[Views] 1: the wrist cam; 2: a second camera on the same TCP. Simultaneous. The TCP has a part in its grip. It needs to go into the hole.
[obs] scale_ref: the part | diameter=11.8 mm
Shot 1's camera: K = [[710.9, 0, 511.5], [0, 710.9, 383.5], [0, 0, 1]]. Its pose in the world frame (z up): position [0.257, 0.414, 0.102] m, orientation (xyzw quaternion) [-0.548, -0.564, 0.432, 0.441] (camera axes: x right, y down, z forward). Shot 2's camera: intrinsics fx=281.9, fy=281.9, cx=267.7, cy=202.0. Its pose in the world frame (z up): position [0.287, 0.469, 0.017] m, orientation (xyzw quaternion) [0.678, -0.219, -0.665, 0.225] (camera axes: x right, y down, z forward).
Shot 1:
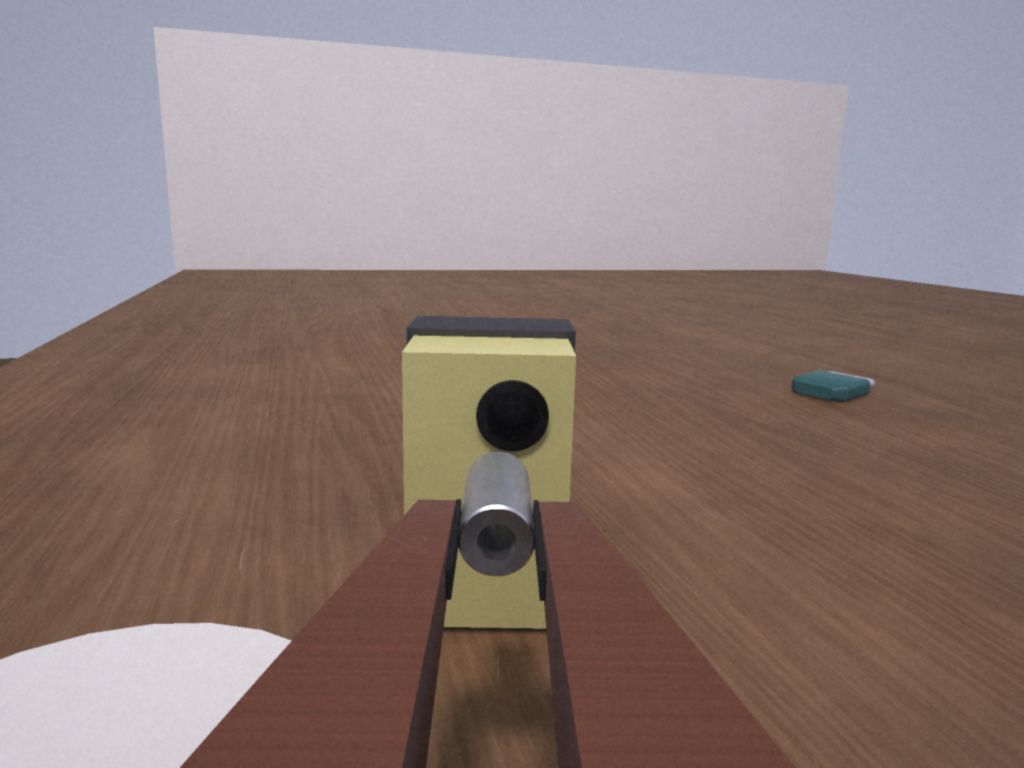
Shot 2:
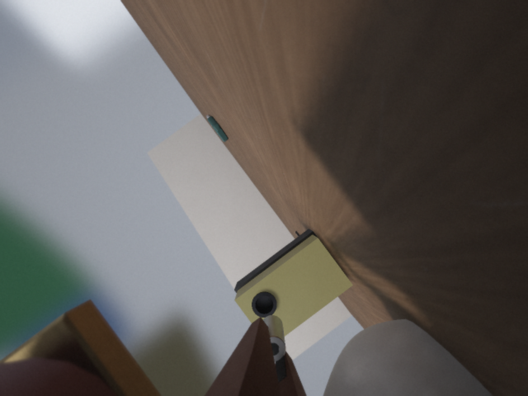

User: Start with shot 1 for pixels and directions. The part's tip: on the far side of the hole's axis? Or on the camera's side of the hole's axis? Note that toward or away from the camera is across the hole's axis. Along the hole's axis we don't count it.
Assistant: Far side
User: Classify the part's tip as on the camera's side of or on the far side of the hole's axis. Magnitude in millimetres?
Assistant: 3.2 mm to the far side
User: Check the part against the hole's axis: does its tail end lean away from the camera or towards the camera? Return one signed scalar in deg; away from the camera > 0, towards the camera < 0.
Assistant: 0
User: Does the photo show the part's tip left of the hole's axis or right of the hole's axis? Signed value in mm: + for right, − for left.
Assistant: -3.0
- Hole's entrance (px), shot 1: (512,416)
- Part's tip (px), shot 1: (497,481)
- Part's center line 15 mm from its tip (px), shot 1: (497,515)
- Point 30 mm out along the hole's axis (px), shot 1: (514,462)
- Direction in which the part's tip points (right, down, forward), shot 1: [-0.01, -0.23, 0.97]
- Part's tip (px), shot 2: (272,325)
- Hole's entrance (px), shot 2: (264,304)
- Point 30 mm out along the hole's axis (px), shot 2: (264,324)
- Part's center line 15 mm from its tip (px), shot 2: (272,338)
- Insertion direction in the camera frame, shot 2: [-0.01, 0.01, 1.00]
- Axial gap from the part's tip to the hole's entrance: 31.5 mm
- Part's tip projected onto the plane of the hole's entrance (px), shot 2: (271,305)
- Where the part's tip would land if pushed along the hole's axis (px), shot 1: (499,430)
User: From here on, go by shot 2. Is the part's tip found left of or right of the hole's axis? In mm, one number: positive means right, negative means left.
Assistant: 4.4
